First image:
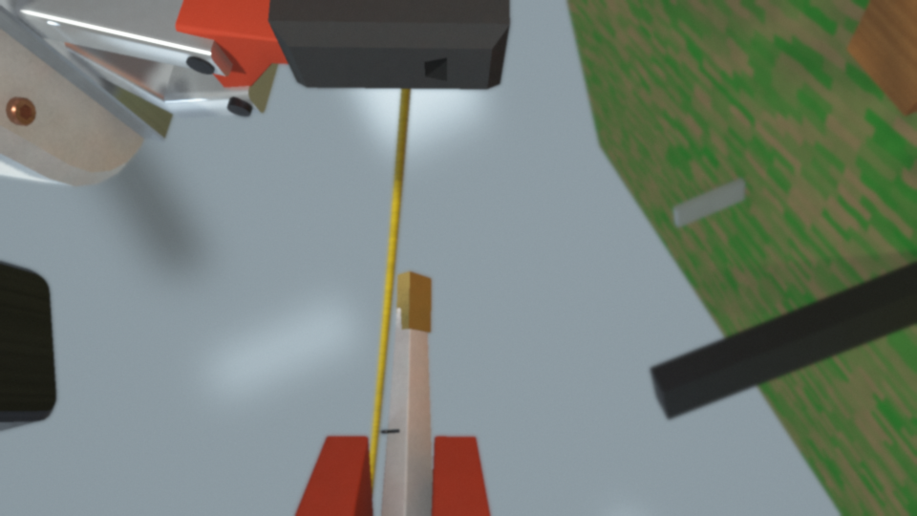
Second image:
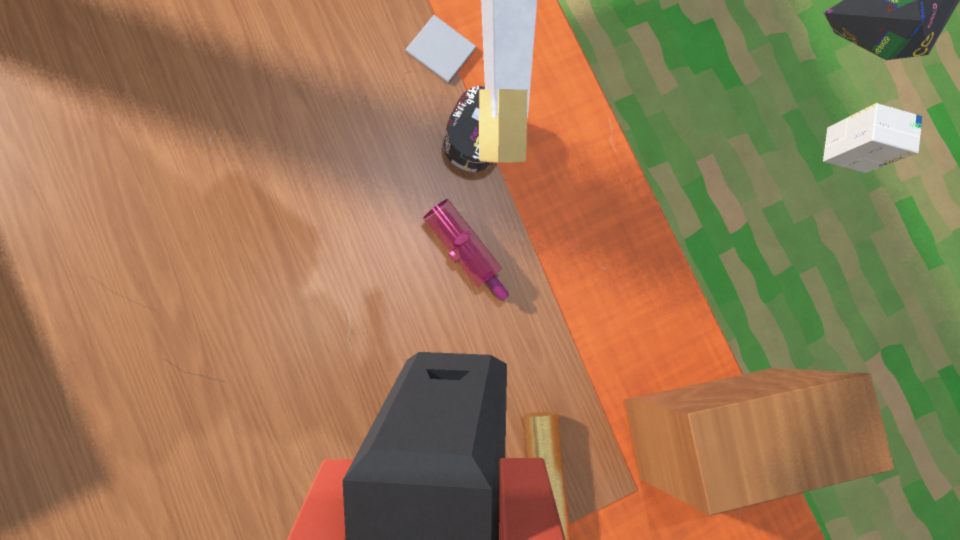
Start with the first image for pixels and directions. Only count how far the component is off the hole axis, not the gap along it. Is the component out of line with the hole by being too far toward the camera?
No
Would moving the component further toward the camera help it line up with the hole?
Yes
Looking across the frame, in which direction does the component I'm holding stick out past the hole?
To the left.
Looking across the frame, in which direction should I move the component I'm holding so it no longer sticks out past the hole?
To the right.
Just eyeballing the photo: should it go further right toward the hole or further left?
It should go further right.
